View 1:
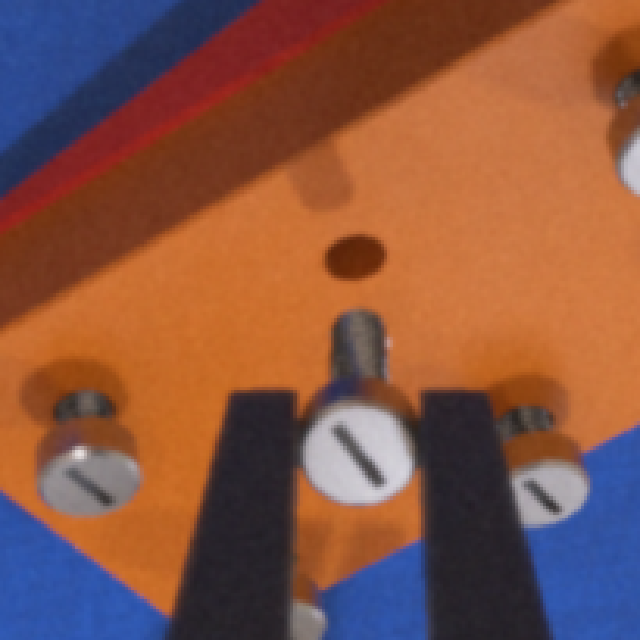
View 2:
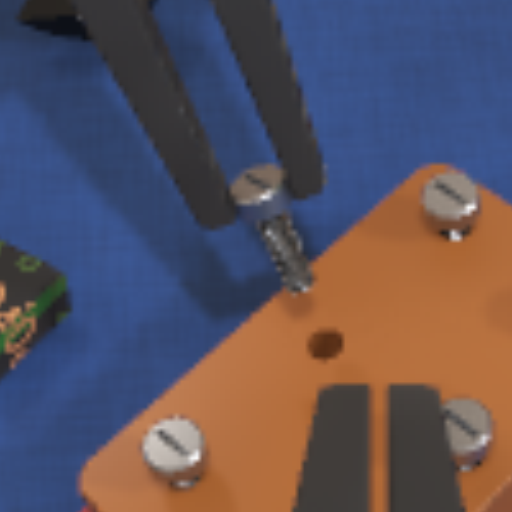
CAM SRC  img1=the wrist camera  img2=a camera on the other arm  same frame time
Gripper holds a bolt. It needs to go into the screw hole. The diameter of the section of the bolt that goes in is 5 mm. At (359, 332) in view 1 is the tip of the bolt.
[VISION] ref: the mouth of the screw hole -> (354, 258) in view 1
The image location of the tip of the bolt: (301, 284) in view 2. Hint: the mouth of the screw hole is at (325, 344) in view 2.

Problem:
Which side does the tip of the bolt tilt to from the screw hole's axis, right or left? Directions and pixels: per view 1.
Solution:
Right

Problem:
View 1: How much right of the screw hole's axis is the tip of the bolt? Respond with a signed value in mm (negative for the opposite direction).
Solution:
-0.9

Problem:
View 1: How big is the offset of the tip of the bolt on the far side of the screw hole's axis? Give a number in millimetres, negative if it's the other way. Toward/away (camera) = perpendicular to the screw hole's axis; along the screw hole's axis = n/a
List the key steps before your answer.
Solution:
View 1: tip at (359, 332), screw hole at (354, 258)
View 2: tip at (301, 284), screw hole at (325, 344)
Let g be the gap along the axis, d the offset away from view 1's camera, and s the offset to the right in view 1
s ≈ -0.9 mm
In view 1 it looks 6.3 mm out along the axis: 0.72 g + 0.7 d = 6.3
In view 2 it looks 9.9 mm out along the axis: 0.57 g - 0.82 d + 0.1 s = 9.9
Solving: g = 12.3 mm, d = -3.6 mm
Answer: -3.6

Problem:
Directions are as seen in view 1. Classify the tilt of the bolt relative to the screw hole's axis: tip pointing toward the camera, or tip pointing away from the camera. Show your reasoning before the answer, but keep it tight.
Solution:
Tip at (359, 332)
20 mm back along its center line: (359, 454)
If it were straight, that would be at (395, 517)
The difference has a component of 55.7 px toward the camera
At about 8.15 px/mm, that's 55.7 / 8.15 = 6.8 mm
Its back end leans asin(6.8 / 20) = 20° that way, so its tip points away from the camera
Answer: Away

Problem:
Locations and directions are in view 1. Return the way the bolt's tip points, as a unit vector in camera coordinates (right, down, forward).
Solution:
[0.00, -0.37, 0.93]

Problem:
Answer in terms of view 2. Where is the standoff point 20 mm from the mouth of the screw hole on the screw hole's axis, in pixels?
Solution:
(306, 271)

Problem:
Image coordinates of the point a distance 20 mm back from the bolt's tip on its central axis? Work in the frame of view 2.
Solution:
(256, 182)

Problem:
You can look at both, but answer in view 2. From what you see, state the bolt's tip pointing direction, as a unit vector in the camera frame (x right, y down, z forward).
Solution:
[0.31, 0.80, 0.51]

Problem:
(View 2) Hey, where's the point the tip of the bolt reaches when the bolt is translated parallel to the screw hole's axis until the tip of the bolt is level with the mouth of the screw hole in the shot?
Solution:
(312, 328)

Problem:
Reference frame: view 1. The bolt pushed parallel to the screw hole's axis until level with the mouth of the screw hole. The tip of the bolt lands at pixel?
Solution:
(339, 231)
